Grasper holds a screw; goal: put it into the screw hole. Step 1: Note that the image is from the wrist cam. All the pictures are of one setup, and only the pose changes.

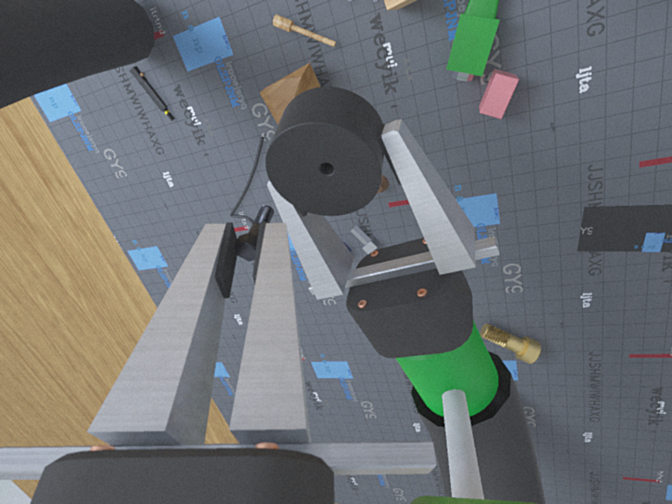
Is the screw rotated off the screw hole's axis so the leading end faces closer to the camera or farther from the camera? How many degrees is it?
2° farther

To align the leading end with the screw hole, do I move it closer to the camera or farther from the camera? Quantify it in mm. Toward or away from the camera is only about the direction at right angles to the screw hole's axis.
11.5 mm closer

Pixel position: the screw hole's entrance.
(326, 169)

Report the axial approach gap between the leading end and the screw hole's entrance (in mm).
22.4

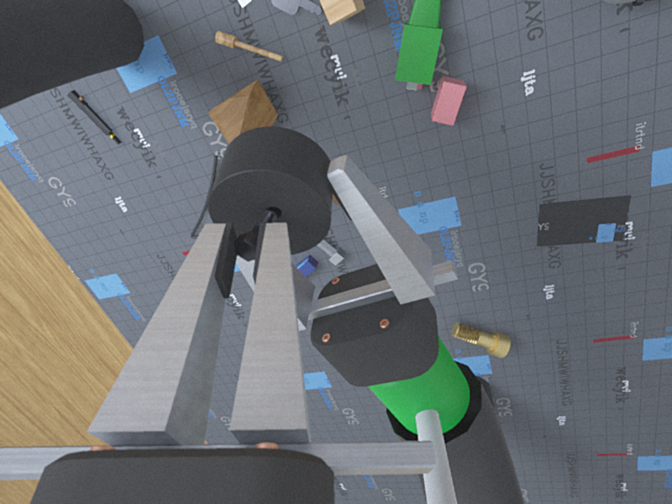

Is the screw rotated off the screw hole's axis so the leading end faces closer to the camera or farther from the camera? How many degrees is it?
10° farther

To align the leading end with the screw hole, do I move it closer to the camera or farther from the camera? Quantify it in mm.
1.4 mm closer

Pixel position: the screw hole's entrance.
(273, 212)

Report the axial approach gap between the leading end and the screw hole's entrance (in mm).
1.0

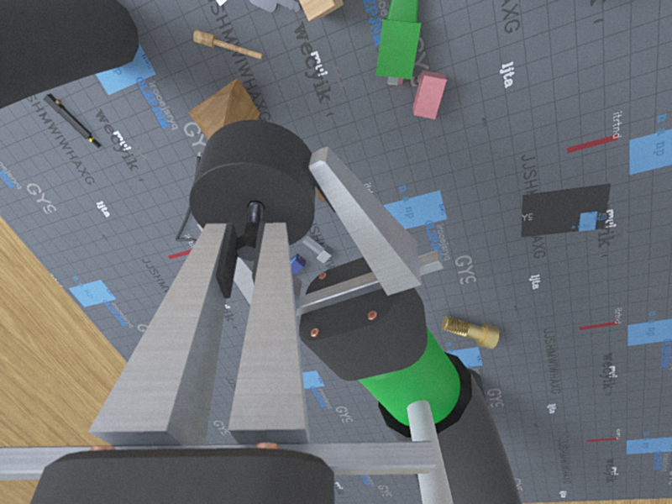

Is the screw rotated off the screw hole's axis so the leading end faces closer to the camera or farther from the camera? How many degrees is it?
0°

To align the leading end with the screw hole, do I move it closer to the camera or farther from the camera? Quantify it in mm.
0.0 mm

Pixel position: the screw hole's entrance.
(256, 206)

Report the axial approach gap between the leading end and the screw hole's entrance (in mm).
0.2
